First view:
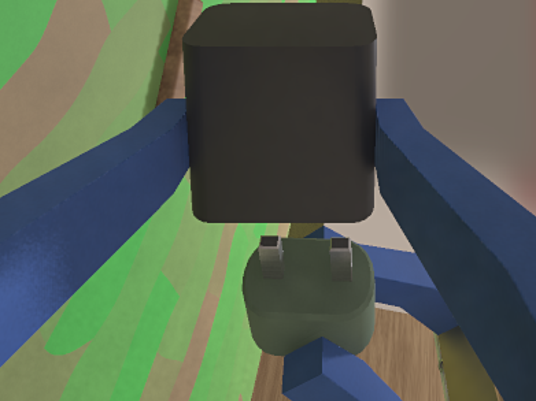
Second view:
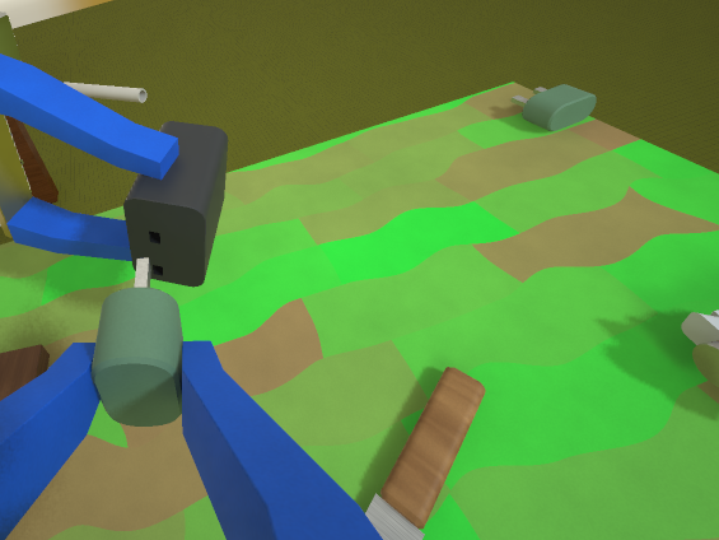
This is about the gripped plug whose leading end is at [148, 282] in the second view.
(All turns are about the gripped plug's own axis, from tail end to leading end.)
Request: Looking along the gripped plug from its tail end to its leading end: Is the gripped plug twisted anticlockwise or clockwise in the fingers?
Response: anticlockwise

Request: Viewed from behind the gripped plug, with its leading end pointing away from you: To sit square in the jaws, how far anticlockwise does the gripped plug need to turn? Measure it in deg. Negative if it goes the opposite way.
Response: -4

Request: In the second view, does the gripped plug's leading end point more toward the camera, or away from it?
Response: away
